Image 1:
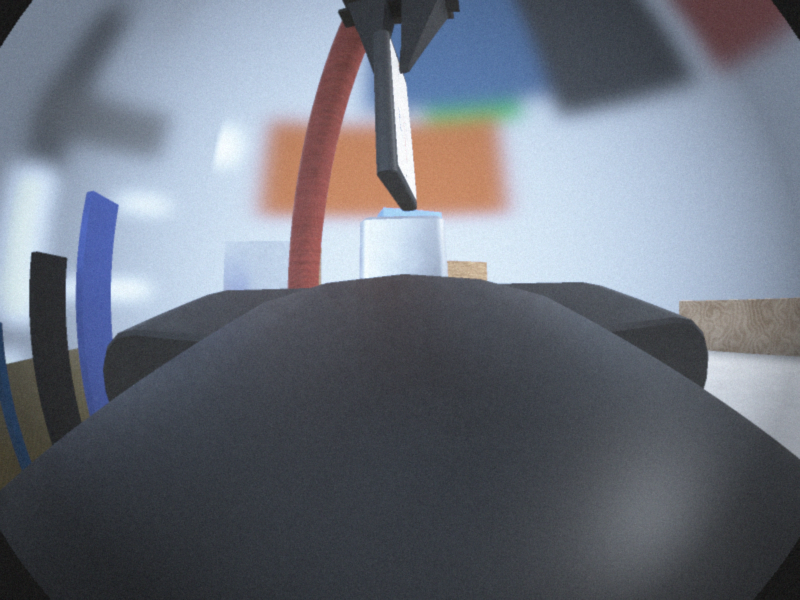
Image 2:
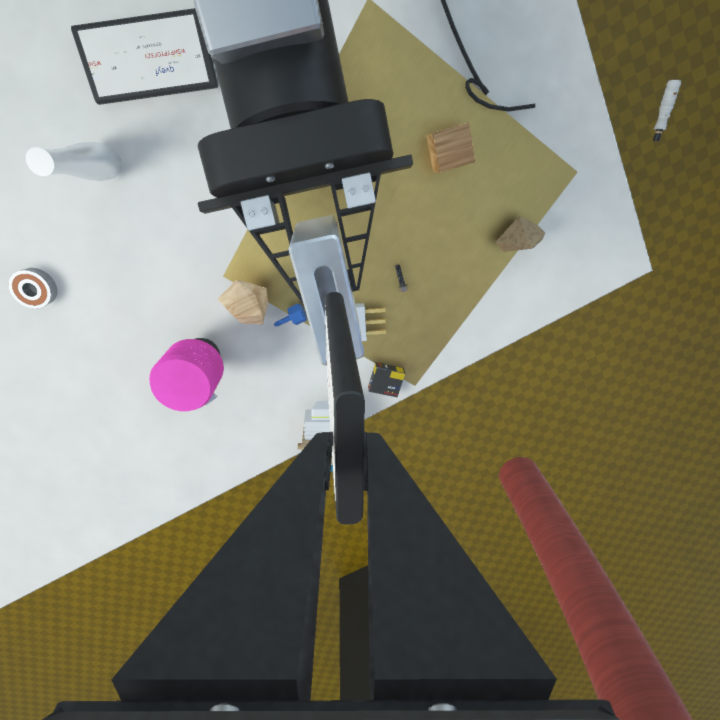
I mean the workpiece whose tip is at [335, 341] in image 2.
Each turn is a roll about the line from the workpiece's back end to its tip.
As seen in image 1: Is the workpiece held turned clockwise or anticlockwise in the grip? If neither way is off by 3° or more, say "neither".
neither
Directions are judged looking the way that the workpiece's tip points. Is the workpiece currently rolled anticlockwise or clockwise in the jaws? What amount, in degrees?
0.1° anticlockwise
